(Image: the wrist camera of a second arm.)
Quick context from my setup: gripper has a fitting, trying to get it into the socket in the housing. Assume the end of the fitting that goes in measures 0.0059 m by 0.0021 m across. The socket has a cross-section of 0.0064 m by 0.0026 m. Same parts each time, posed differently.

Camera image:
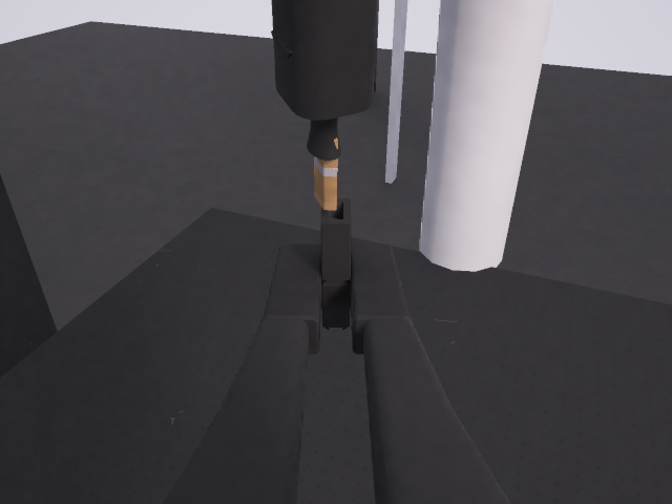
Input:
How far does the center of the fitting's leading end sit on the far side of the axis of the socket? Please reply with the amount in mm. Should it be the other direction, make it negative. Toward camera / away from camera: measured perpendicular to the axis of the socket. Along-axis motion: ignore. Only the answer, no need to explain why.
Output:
-1.0
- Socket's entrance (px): (335, 210)

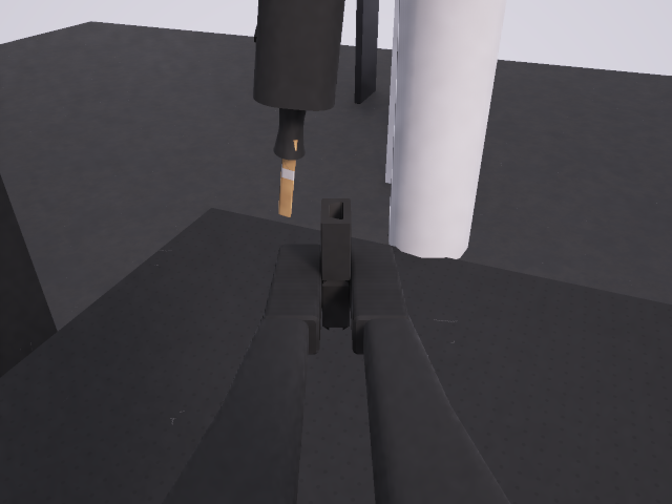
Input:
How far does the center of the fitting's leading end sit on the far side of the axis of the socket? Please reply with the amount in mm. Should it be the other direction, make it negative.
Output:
-0.4
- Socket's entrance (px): (335, 210)
